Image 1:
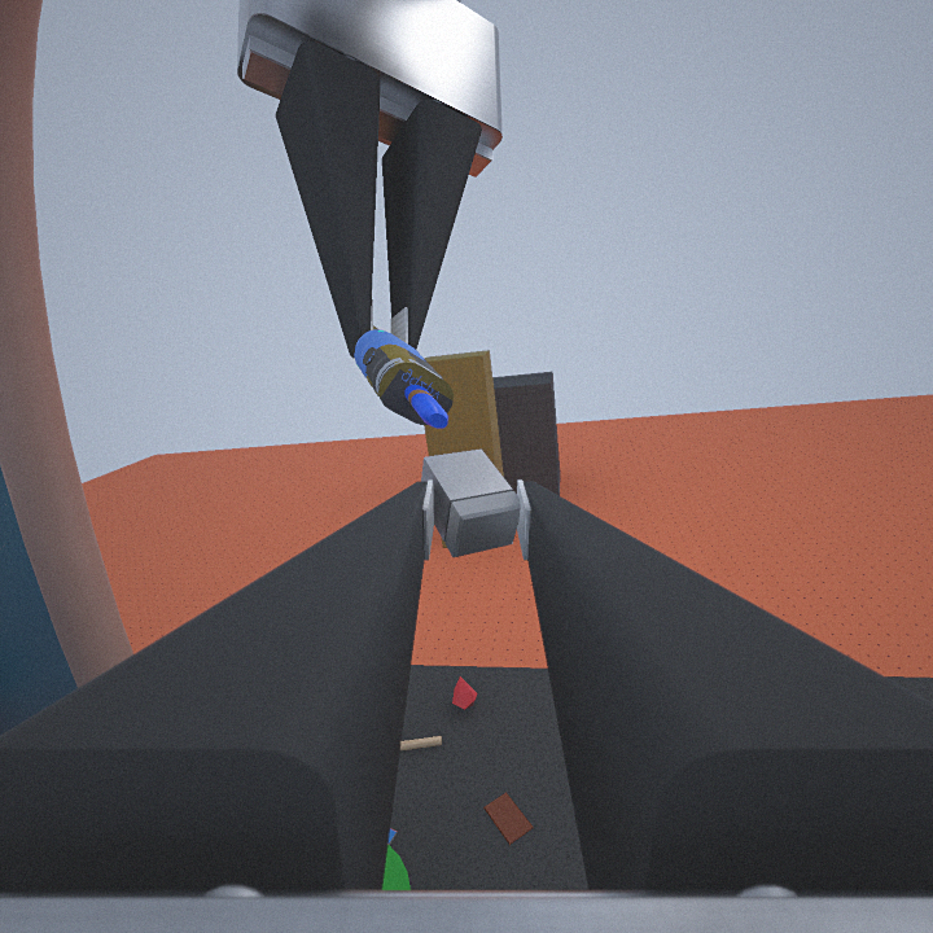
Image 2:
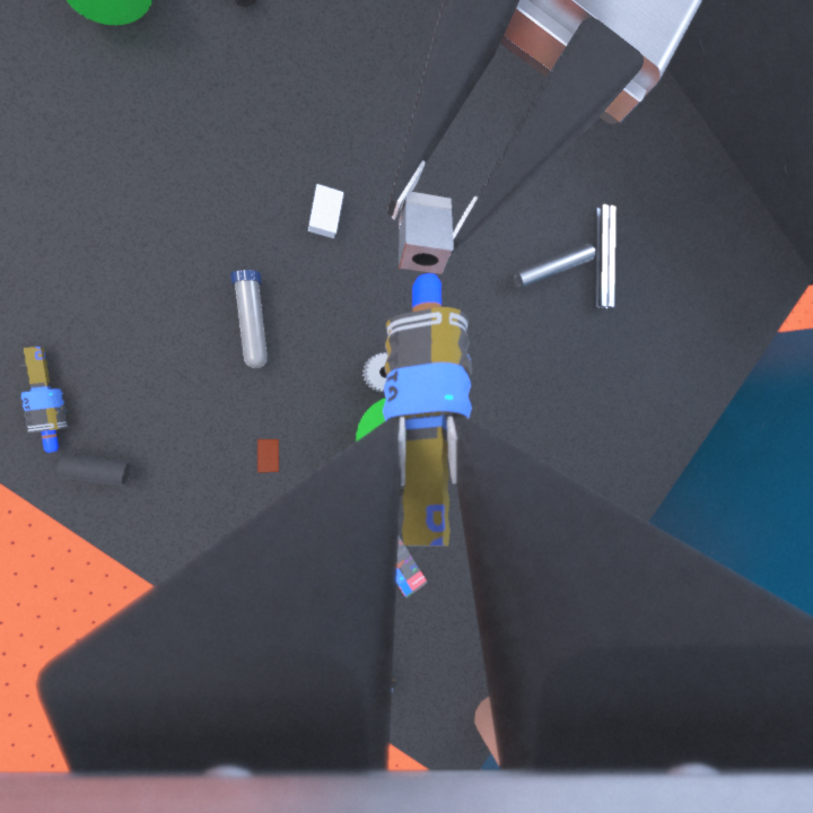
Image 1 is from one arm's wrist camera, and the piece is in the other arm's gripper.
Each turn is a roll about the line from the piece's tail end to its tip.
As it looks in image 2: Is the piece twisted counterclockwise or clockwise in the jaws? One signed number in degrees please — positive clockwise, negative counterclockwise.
-20
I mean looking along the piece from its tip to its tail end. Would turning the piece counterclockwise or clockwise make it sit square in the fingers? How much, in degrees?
20° counterclockwise
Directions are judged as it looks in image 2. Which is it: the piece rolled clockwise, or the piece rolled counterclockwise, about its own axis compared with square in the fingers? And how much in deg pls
20° counterclockwise
